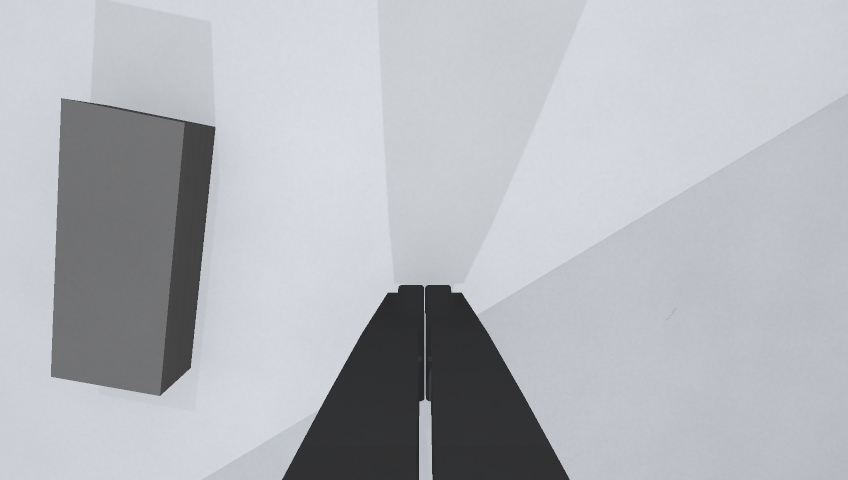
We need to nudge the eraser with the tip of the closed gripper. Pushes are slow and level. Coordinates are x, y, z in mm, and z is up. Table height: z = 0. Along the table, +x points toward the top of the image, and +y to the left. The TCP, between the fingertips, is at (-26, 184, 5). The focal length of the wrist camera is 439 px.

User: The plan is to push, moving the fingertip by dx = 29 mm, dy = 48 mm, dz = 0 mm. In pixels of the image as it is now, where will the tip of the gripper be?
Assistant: (169, 157)

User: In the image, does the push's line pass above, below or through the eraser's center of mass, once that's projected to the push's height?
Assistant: Above it

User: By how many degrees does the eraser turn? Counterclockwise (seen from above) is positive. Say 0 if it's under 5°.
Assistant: 27

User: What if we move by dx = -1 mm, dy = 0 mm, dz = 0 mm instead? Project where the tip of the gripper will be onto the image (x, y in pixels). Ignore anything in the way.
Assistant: (426, 309)
